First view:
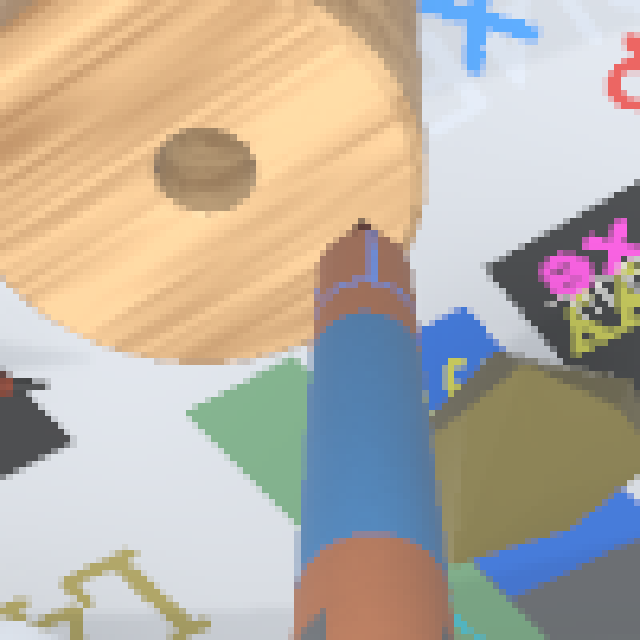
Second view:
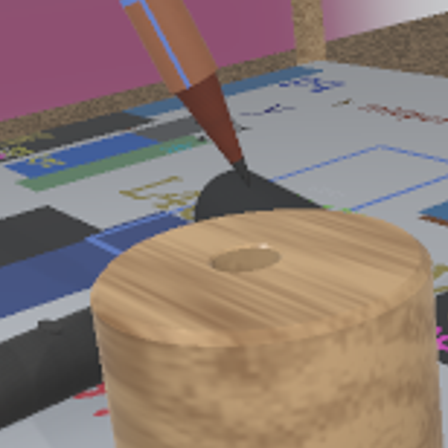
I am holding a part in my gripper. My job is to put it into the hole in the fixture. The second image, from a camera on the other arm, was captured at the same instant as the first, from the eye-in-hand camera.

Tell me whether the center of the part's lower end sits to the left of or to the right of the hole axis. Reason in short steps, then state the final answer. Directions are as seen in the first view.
Leading end at (362, 222), hole at (205, 173)
Gap along the axis ≈ 5.7 mm
Pushed straight in, it lands at (363, 187)
Its miss has a component of 158.2 px to the right
Scale that way ≈ 10.92 px/mm
Offset = 158.2 / 10.92 = 14.5 mm
Answer: Right
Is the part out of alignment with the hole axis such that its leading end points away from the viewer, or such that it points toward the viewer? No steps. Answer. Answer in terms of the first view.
Away
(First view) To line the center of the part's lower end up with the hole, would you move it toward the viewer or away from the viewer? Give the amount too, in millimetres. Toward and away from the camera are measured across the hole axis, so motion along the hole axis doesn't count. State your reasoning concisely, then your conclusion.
The first view: leading end at (362, 222), hole at (205, 173)
The second view: leading end at (250, 185), hole at (245, 257)
Let g be the gap along the axis, d the offset away from the first view's camera, and s the offset to the right in the first view
s ≈ 14.5 mm
In the first view it looks 2.4 mm out along the axis: 0.56 g + 0.82 d - 0.06 s = 2.4
In the second view it looks 10.4 mm out along the axis: 0.93 g - 0.04 d + 0.35 s = 10.4
Solving: g = 5.7 mm, d = 0.1 mm
Answer: Toward, 0.1 mm
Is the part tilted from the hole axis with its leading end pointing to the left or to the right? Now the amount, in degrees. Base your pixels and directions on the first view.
Right, 1°
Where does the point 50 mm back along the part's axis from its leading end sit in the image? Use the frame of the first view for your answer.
(367, 421)
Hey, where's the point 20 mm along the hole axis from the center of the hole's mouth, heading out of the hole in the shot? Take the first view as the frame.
(186, 306)
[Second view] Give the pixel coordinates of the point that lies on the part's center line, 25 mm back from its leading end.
(167, 31)
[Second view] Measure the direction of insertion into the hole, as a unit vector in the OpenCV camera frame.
[0.12, 0.94, 0.31]
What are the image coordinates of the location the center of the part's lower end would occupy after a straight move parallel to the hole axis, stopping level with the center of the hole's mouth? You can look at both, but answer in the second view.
(254, 221)
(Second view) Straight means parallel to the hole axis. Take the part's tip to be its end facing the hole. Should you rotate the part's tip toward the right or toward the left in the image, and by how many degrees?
Toward the left, 21°
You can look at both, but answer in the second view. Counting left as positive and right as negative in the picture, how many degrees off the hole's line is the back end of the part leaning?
21°
